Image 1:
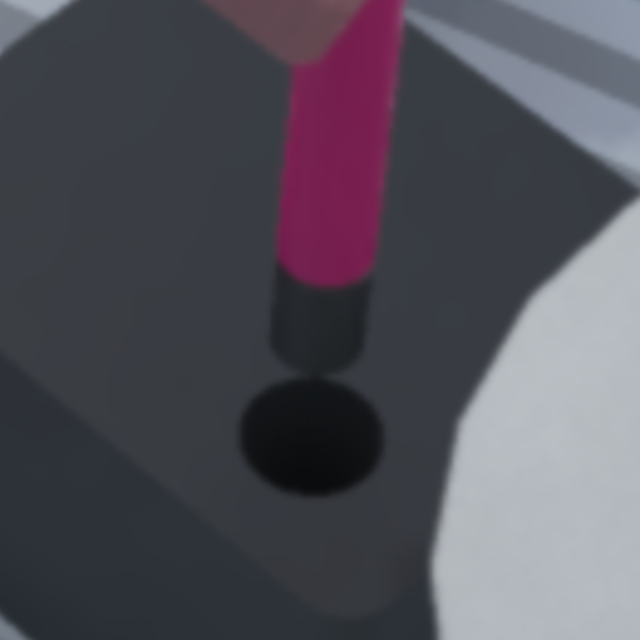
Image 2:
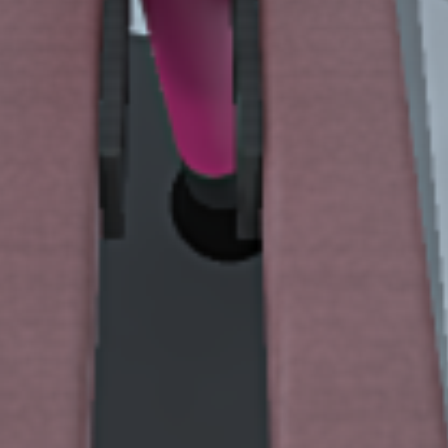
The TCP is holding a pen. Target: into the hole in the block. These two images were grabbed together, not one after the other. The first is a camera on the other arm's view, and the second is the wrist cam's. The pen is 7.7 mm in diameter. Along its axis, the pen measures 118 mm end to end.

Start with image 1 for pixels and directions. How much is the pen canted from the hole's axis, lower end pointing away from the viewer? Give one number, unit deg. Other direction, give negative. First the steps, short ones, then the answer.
If it were straight, the pen would be seen about 37° from end-on
It's seen about 42° from end-on
Its back end leans 42 - 37 = 5° away from the viewer, so its lower end points toward the viewer
Answer: -5
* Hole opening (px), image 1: (311,436)
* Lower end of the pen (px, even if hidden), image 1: (315,348)
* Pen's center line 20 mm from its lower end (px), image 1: (333,177)
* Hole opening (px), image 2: (228,203)
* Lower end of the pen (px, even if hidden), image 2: (224,173)
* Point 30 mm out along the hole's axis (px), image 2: (234,97)
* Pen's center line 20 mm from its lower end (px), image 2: (210,105)
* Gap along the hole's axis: 11.1 mm
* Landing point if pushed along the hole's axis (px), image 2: (222,209)
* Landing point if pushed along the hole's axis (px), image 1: (308,427)
